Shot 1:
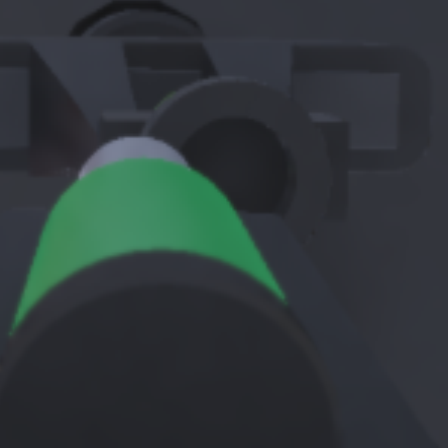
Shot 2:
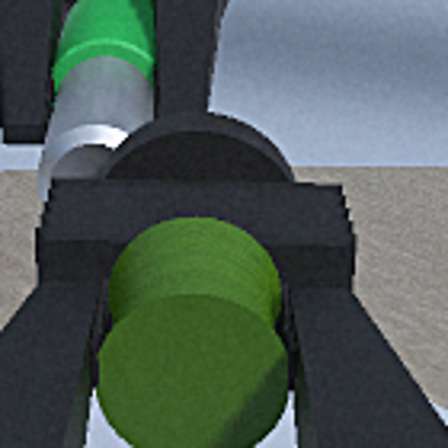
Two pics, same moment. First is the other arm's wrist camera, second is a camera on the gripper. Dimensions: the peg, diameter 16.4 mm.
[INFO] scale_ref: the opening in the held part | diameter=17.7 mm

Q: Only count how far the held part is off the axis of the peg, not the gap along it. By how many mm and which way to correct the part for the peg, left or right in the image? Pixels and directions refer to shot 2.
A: 14 mm left
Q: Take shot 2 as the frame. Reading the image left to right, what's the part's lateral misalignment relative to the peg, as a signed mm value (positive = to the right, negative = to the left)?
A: +14 mm
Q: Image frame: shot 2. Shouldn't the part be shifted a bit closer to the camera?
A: Yes
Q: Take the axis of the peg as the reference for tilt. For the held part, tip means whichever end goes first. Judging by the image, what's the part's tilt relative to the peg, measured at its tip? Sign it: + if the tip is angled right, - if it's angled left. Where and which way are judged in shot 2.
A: 2°
